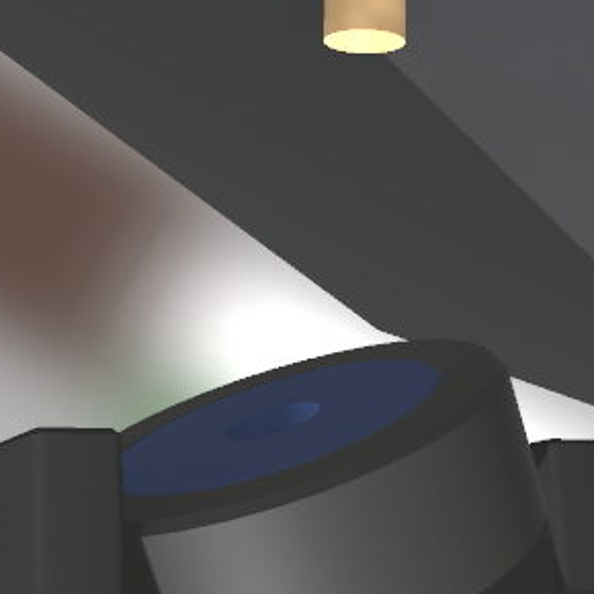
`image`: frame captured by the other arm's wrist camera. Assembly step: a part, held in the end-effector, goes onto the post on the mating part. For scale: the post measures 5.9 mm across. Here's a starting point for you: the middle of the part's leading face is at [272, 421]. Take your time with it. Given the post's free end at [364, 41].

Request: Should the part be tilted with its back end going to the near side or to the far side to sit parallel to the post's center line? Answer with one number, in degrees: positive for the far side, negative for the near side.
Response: -17
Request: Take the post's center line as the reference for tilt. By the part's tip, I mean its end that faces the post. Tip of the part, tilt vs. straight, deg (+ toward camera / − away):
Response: 17°
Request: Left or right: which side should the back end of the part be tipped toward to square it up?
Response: Left
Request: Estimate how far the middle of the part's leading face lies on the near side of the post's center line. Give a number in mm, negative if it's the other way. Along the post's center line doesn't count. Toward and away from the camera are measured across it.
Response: -15.7
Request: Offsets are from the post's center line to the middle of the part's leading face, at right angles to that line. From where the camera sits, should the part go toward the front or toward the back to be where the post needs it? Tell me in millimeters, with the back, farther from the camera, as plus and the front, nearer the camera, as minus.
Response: -15.7 mm
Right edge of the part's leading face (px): [503, 353]
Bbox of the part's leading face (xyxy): [36, 335, 504, 528]
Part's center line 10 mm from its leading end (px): [308, 534]
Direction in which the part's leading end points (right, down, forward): [-0.28, -0.94, -0.19]
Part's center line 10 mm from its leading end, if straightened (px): [269, 547]
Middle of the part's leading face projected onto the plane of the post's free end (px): [279, 94]
